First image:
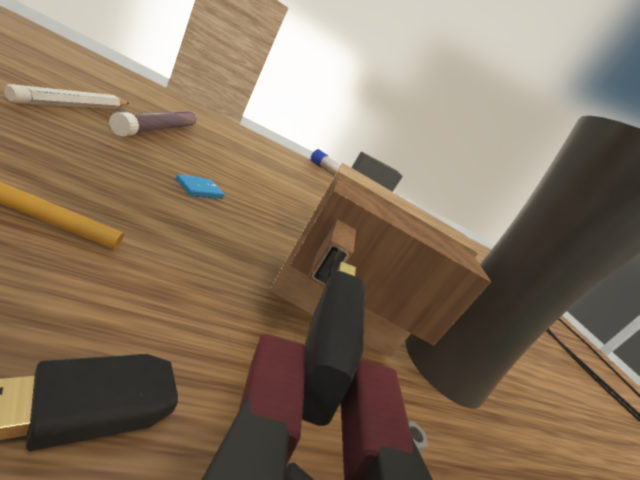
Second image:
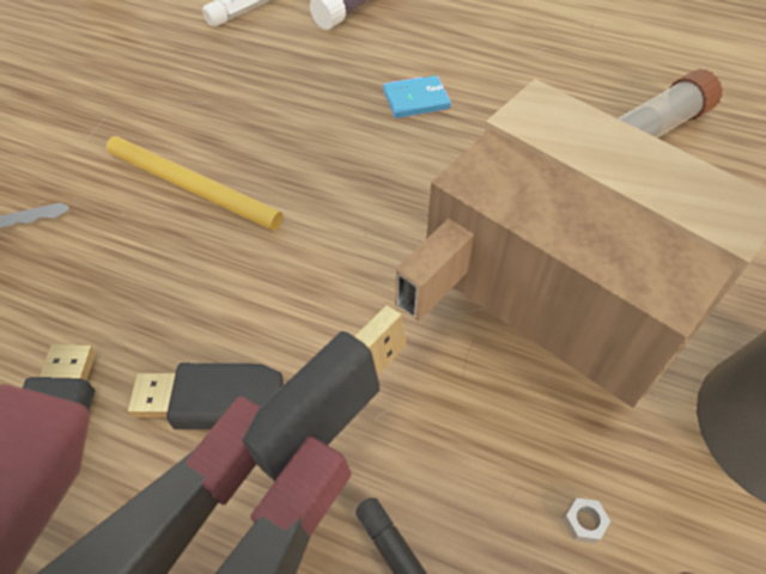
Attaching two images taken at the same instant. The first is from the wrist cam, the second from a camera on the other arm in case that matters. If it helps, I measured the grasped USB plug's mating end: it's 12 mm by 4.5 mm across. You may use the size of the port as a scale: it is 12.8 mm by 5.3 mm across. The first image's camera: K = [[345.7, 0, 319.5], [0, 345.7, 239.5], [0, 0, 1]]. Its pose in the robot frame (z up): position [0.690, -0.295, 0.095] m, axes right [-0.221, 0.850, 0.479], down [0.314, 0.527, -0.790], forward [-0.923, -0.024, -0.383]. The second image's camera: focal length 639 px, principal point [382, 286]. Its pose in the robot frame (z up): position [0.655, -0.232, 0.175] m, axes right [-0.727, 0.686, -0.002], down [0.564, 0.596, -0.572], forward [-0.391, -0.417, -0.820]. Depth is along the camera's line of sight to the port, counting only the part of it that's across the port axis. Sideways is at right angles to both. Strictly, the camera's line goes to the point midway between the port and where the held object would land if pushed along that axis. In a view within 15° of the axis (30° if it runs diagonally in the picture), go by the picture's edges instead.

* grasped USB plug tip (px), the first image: [341, 281]
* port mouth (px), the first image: [330, 265]
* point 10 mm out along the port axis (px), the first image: [326, 280]
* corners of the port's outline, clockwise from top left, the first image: [332, 245], [347, 253], [327, 285], [313, 276]
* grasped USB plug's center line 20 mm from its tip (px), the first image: [334, 322]
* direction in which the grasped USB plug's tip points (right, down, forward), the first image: [0.13, -0.37, 0.92]
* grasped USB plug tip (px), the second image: [397, 325]
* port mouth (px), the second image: [406, 296]
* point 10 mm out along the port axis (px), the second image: [379, 323]
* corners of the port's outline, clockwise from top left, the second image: [398, 274], [416, 286], [414, 316], [398, 305]
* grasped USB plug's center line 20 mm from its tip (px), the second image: [337, 385]
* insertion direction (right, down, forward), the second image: [0.66, -0.62, 0.43]
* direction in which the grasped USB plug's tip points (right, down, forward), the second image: [0.66, -0.62, 0.43]
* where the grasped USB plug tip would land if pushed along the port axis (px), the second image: [420, 302]
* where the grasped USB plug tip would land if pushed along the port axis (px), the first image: [343, 268]

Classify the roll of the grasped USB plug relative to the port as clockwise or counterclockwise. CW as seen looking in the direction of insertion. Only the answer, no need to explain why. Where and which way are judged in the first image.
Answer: counterclockwise

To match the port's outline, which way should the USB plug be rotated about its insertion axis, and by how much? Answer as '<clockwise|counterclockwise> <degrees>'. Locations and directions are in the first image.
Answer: clockwise 9

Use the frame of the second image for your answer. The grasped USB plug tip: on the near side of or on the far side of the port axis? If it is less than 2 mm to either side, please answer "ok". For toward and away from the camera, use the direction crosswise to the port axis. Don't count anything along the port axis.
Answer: near side
